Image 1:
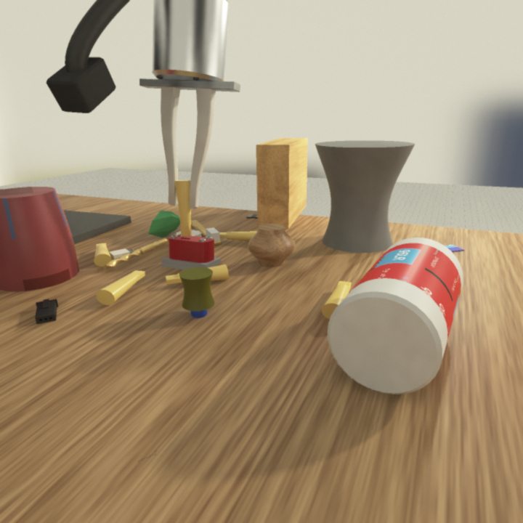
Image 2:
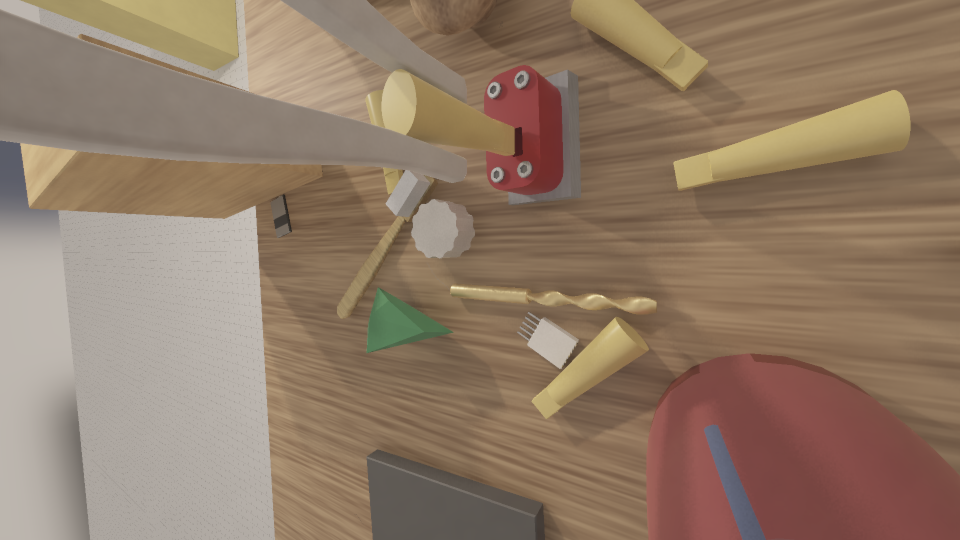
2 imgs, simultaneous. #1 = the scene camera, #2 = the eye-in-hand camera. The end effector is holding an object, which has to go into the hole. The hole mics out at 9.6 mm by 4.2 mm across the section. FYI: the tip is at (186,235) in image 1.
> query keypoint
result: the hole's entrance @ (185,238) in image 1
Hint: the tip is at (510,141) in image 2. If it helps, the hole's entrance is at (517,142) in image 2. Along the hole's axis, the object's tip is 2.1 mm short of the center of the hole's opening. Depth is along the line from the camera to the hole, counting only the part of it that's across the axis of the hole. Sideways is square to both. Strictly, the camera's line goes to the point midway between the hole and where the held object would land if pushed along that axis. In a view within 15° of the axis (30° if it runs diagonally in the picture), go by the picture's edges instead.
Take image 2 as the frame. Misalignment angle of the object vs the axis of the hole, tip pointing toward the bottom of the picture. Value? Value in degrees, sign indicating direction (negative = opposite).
-2.3
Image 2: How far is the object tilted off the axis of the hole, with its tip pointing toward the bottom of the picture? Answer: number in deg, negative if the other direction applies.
-2.3
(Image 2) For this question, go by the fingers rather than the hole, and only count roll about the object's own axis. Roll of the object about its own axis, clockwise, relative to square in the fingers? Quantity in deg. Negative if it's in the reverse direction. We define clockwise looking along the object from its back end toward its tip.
3.0
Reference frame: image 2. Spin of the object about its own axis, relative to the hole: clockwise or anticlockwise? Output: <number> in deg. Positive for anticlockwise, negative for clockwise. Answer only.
-3.0
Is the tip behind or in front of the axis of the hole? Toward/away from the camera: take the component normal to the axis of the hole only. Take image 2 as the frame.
Behind
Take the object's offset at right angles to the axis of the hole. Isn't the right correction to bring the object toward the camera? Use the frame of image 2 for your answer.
Yes
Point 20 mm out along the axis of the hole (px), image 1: (185,216)
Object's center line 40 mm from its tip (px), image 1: (183,191)
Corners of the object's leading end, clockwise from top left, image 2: (505,129), (514,127), (514,154), (505,155)
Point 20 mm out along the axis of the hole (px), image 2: (482,127)
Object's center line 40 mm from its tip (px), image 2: (426,114)
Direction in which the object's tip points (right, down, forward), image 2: [0.60, -0.11, 0.79]
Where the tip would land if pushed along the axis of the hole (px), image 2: (513,143)
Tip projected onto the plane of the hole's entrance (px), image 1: (186,238)
